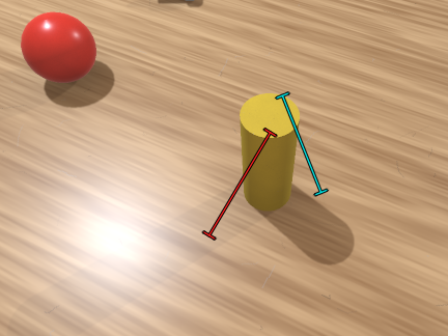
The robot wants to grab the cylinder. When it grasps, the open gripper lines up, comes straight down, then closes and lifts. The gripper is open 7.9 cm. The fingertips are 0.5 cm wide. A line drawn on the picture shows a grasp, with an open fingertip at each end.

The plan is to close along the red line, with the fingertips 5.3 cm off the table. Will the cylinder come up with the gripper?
No
